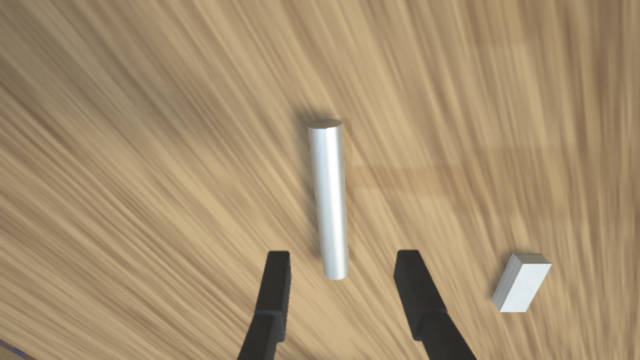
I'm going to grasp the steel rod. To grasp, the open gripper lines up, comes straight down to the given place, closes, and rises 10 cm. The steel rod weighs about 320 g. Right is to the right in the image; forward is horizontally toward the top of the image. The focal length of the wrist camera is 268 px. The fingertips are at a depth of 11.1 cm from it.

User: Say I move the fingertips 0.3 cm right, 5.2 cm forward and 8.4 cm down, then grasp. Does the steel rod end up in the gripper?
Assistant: No

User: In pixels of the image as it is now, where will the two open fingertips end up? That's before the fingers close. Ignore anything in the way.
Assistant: (303, 96) and (374, 96)

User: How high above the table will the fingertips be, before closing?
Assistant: 0.2 cm

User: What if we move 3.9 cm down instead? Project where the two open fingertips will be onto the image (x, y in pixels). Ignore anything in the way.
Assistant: (297, 211) and (376, 210)

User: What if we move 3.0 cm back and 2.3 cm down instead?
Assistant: (297, 274) and (376, 273)

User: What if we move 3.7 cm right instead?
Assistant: (379, 264) and (483, 263)

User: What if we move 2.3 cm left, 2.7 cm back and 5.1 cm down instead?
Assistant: (263, 235) and (332, 235)

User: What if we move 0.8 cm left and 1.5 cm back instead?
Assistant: (273, 290) and (371, 289)

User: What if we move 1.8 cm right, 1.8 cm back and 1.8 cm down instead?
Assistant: (330, 263) and (415, 263)

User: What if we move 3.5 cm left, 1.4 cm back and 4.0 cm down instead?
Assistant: (236, 231) and (312, 230)

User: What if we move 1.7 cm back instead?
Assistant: (292, 293) and (389, 292)
